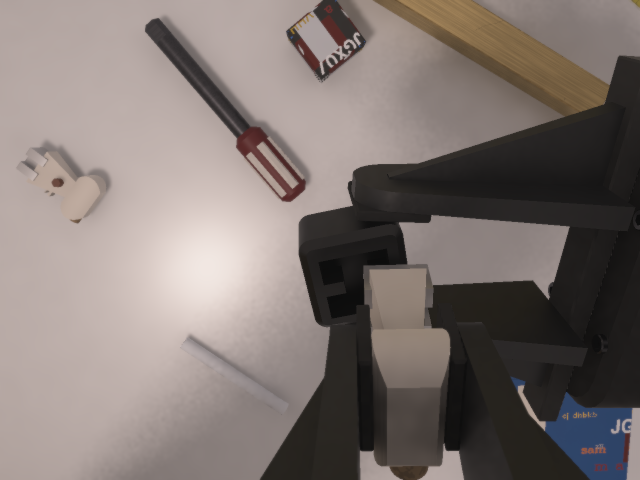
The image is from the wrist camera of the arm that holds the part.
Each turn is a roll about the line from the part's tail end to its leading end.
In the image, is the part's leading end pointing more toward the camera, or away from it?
Away
